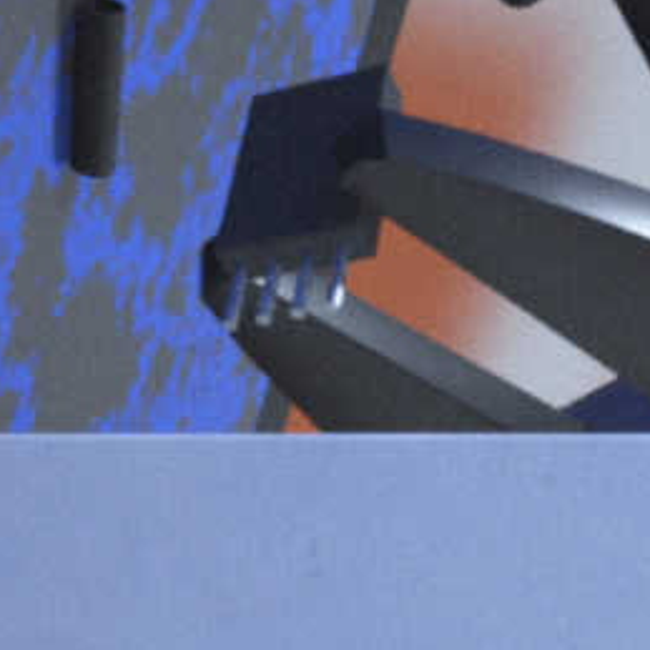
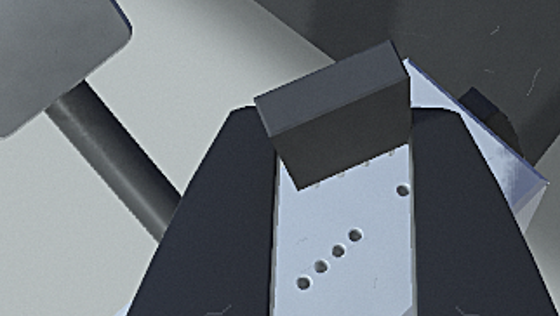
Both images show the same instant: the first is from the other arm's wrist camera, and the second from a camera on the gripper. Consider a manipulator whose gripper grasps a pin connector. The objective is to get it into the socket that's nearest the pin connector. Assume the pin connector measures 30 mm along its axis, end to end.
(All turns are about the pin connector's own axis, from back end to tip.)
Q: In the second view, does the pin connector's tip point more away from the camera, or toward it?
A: Away

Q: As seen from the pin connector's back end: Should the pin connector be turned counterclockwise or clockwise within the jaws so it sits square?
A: Clockwise

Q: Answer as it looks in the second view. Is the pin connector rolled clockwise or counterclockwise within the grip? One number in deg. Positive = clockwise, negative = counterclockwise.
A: -23.7
